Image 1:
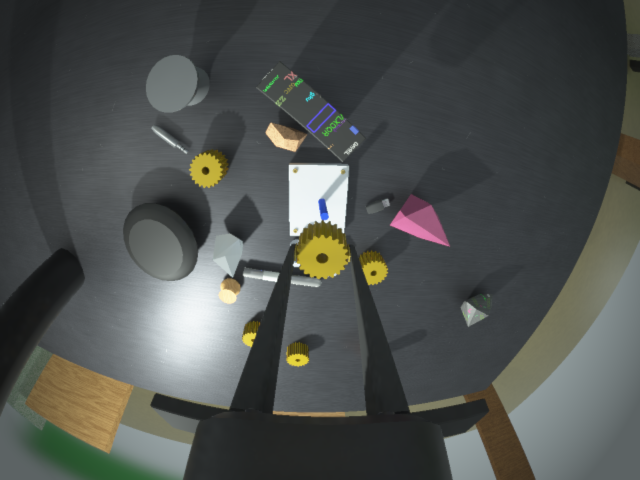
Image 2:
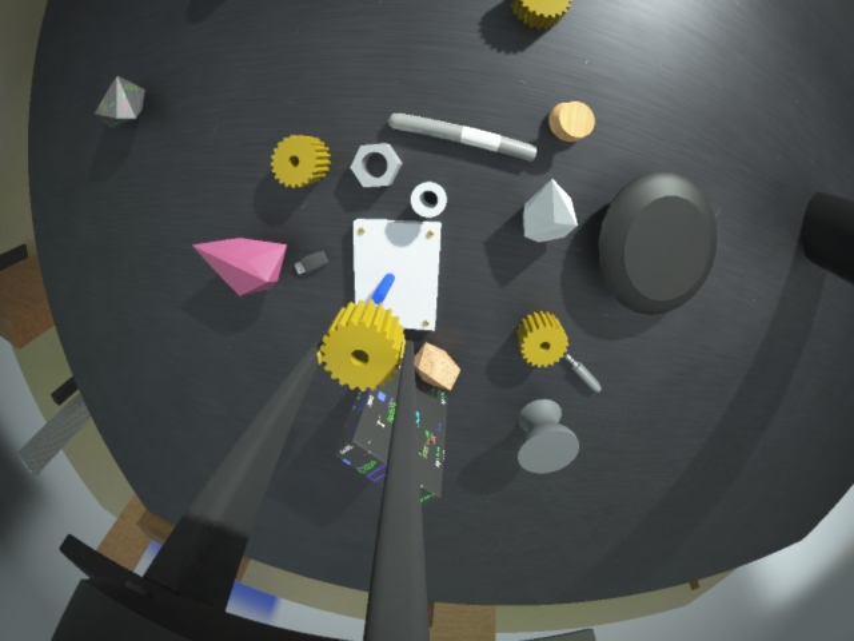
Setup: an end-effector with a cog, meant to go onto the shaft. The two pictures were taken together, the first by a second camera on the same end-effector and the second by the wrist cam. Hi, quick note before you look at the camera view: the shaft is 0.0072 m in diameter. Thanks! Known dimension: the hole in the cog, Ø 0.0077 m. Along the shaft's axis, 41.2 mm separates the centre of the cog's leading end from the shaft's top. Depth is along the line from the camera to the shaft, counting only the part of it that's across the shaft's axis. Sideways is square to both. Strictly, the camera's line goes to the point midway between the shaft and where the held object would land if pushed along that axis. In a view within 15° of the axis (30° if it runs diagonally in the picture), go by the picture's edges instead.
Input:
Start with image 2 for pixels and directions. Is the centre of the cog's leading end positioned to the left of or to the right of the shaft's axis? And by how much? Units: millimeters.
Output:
4 mm right

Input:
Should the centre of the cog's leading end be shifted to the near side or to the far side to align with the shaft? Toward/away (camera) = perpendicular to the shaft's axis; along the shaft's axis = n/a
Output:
far side

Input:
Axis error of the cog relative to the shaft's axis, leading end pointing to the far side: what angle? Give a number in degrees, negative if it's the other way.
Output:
3
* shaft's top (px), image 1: (324, 216)
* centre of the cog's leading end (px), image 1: (322, 241)
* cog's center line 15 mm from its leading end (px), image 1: (322, 252)
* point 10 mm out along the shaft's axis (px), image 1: (325, 221)
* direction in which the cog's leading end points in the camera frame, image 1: [0.02, -0.49, 0.87]
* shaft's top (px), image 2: (377, 298)
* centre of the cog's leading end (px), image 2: (368, 333)
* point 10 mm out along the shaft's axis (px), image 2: (373, 305)
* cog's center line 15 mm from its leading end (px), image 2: (362, 349)
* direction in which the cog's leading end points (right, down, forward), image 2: [0.01, -0.43, 0.90]
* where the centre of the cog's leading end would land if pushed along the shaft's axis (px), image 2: (385, 298)
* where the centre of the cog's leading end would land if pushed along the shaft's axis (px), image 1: (319, 217)
